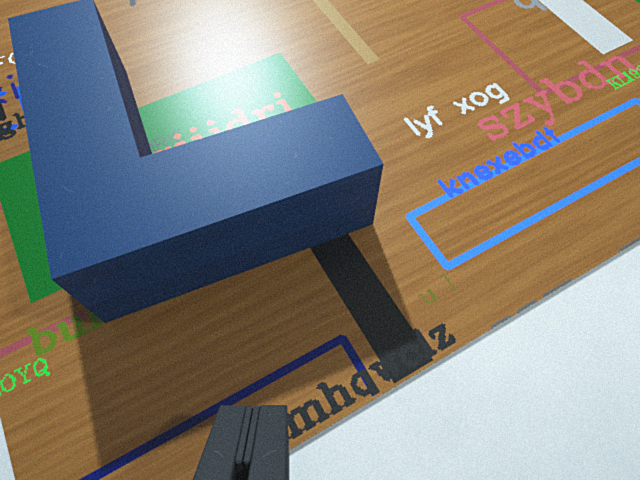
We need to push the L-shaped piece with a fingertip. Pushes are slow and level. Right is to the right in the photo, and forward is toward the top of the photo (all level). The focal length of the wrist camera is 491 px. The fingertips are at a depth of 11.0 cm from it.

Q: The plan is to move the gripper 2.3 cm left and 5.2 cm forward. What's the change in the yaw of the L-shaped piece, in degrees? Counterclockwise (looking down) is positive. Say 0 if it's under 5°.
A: 0

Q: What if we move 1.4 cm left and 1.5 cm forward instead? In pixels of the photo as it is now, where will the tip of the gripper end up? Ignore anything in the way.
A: (199, 367)
